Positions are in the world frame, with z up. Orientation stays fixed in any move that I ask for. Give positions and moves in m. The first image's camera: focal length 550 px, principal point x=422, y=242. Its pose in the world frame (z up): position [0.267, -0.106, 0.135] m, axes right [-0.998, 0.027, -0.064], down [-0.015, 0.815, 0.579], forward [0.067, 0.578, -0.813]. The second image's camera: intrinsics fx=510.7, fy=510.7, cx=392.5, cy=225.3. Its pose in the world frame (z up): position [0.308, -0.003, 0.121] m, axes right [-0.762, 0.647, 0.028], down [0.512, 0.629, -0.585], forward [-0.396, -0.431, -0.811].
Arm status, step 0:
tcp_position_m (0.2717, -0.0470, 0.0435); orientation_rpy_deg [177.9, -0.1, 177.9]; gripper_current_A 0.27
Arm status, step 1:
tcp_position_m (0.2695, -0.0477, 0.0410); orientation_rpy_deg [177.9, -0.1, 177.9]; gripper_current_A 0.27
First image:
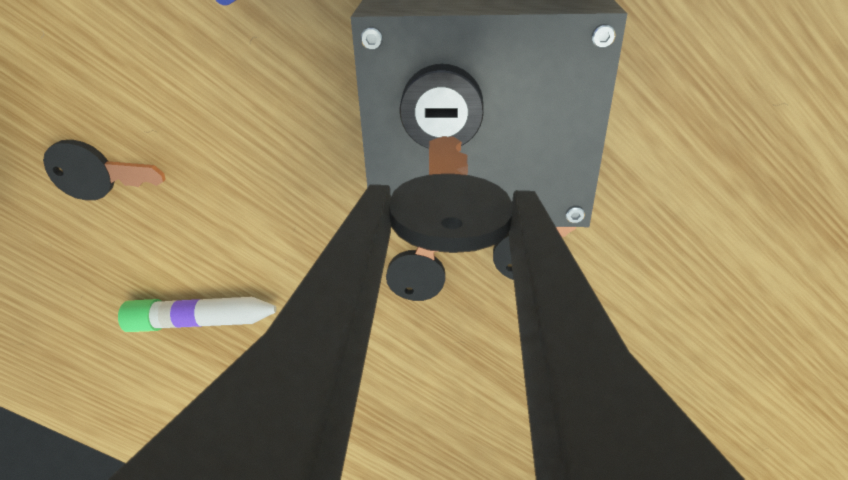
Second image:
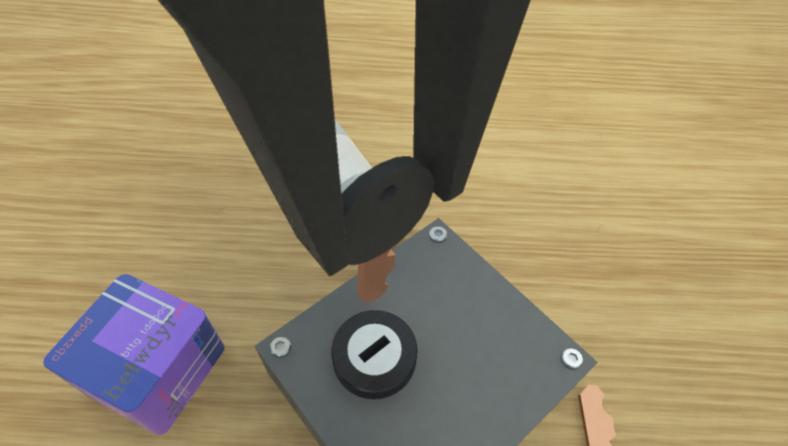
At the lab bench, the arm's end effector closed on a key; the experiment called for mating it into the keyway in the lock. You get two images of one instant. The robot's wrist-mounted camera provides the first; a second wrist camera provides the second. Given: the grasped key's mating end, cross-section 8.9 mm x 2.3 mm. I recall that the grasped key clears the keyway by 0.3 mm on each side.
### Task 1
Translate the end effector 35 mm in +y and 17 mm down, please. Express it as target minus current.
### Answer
(0.0000, 0.0350, -0.0170)
